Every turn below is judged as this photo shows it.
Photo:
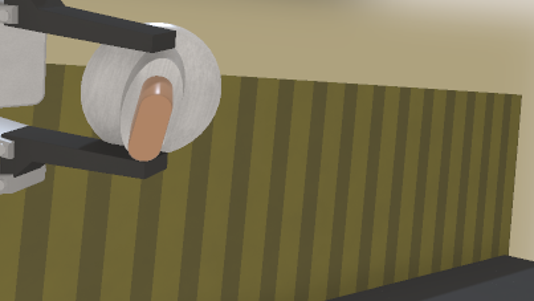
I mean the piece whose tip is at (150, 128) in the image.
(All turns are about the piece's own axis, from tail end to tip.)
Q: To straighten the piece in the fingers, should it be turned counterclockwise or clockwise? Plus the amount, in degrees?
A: 11° counterclockwise
